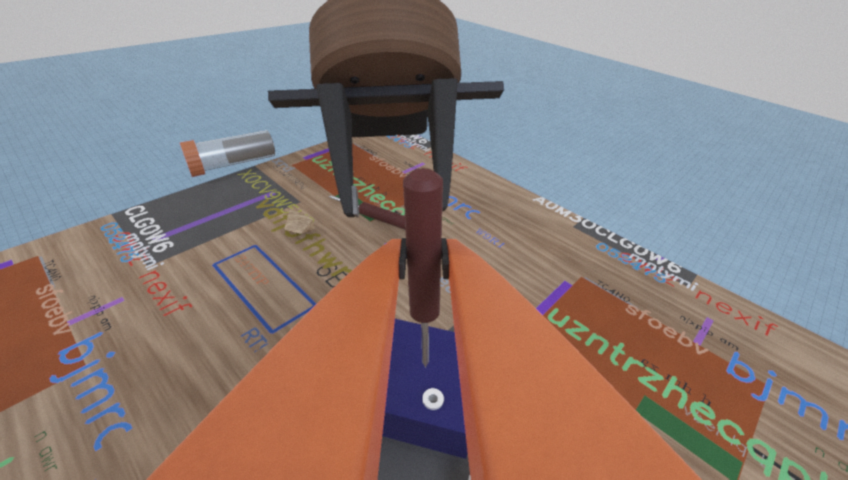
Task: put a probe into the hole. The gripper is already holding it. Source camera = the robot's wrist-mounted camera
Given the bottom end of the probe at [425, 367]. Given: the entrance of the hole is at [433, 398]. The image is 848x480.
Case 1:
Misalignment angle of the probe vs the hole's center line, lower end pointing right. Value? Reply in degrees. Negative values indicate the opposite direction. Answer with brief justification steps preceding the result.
Lower end at [425, 367]
50 mm back along its center line: [424, 285]
If it were straight, that would be at [434, 285]
The difference has a component of 10.0 px left
At about 2.89 px/mm, that's 10.0 / 2.89 = 3.5 mm
Its rear end leans asin(3.5 / 50) = 4° that way, so its lower end points right
Final answer: 4
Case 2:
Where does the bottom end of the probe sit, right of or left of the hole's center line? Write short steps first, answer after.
Lower end at [425, 367], hole at [433, 398]
Gap along the axis ≈ 34.0 mm
Pushed straight in, it lands at [421, 407]
Its miss has a component of 10.9 px left
Scale that way ≈ 2.07 px/mm
Offset = 10.9 / 2.07 = 5.3 mm
Final answer: Left
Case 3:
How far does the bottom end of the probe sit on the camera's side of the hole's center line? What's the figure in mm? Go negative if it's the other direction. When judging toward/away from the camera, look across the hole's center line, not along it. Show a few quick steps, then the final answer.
Lower end at [425, 367], hole at [433, 398]
Gap along the axis ≈ 34.0 mm
Pushed straight in, it lands at [421, 407]
Its miss has a component of 10.5 px towards the camera
Scale that way ≈ 1.96 px/mm
Offset = 10.5 / 1.96 = 5.4 mm
Final answer: 5.4
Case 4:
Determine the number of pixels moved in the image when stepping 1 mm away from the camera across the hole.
1.9
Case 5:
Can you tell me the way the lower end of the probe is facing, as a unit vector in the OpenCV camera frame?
[0.01, 0.77, 0.64]
